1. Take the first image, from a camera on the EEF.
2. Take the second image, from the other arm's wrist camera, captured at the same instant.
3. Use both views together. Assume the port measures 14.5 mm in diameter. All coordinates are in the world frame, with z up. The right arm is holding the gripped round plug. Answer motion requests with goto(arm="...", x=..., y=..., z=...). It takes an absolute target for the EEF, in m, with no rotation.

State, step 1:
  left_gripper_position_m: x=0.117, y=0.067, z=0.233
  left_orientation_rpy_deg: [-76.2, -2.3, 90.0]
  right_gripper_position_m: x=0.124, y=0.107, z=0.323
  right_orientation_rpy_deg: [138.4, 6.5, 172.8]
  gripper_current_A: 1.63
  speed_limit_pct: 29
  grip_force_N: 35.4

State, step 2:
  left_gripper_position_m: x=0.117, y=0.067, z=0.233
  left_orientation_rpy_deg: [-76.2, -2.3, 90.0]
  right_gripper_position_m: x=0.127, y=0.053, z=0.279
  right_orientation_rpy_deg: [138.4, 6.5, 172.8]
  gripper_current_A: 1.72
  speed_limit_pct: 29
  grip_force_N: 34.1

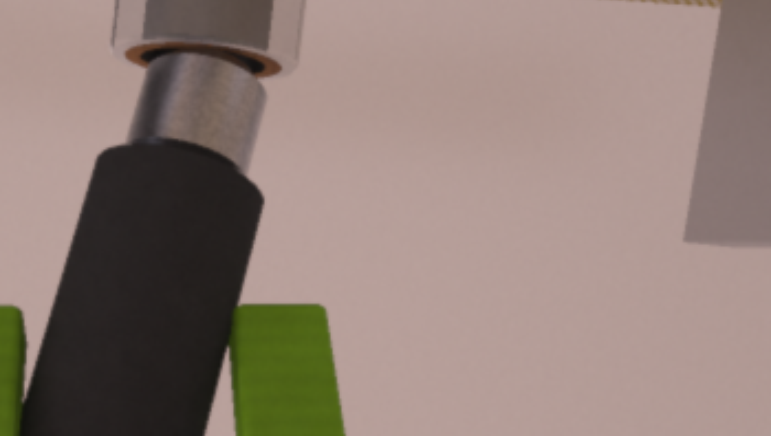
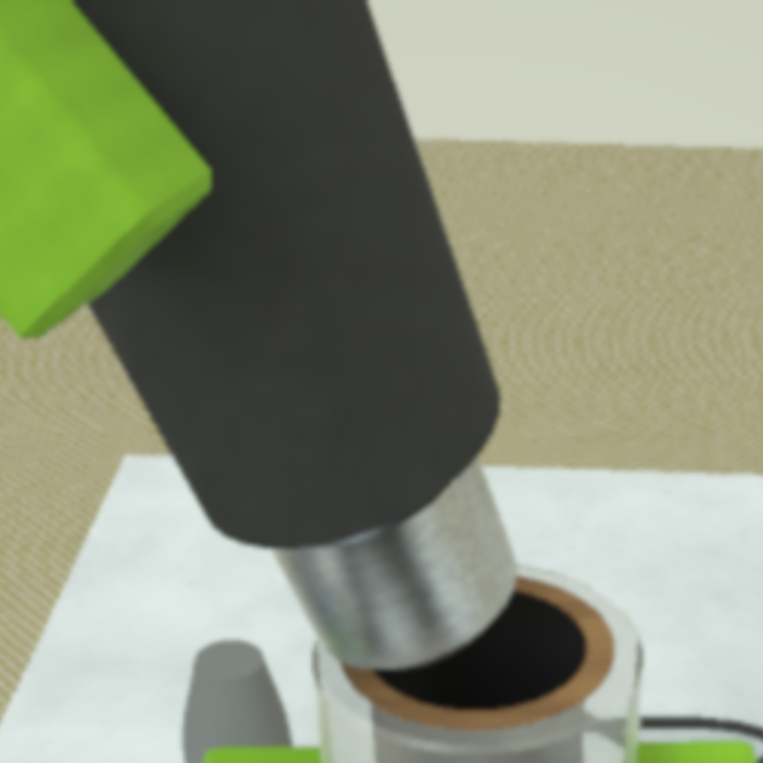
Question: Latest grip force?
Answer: 34.1 N
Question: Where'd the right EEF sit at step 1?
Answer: x=0.124, y=0.107, z=0.323
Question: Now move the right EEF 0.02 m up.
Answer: goto(arm="right", x=0.127, y=0.053, z=0.299)
